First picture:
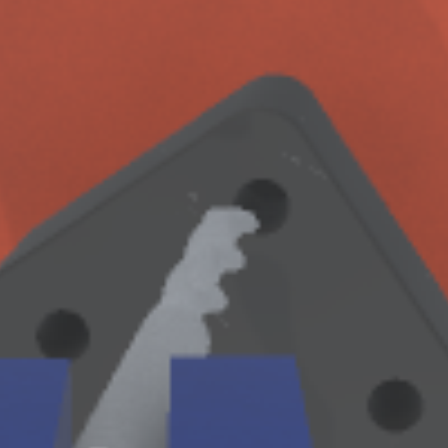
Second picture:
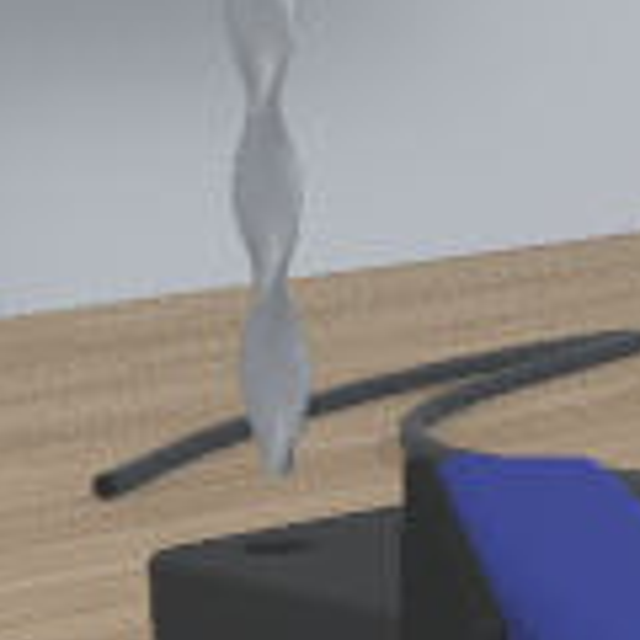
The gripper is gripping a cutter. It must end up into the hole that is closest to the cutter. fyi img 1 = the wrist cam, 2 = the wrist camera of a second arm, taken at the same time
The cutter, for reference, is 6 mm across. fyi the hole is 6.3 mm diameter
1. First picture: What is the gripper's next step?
Shift the cutter 2.8 mm to the right. Then slide it straight in.
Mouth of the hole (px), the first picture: [261, 207]
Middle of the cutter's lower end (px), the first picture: [231, 220]
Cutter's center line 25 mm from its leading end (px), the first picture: [202, 281]
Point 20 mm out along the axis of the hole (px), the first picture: [248, 247]
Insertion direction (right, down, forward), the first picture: [0.12, -0.31, 0.94]
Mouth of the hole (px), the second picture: [278, 547]
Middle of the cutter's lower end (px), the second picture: [277, 471]
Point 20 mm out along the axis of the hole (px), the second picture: [264, 307]
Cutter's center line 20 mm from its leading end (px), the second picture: [268, 229]
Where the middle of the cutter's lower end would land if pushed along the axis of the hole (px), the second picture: [282, 553]
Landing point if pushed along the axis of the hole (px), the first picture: [236, 208]
